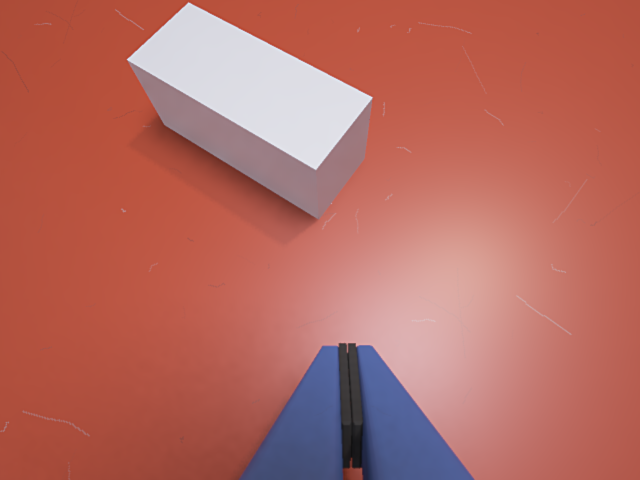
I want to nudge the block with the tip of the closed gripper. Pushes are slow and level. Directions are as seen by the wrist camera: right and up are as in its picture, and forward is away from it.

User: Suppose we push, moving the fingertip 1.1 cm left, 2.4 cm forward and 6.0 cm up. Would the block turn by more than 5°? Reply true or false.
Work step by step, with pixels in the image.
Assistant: The push goes from [346, 362] to [301, 117].
In the image, it goes mostly up.
The center of mass is at [254, 113]. Projected to the push's height, it's at [249, 93].
The push's line passes right of the center of mass.
Pushing up, right of the center of mass, turns it counterclockwise.
Answer: true

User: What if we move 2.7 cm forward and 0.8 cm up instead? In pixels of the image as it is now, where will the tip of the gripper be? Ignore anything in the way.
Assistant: [340, 305]

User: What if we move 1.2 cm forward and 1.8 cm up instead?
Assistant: [343, 274]

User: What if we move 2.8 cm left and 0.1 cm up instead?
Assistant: [218, 358]
